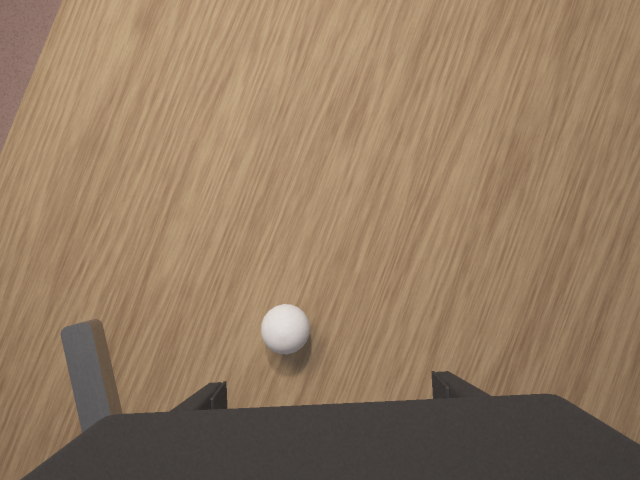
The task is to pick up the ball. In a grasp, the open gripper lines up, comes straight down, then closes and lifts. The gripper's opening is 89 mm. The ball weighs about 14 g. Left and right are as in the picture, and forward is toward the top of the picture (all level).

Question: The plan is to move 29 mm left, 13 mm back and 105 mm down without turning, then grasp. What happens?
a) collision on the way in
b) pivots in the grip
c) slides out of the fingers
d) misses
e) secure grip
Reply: c

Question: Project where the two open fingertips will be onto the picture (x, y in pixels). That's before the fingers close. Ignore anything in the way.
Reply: (224, 355) and (347, 349)

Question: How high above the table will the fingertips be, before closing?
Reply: 21 mm
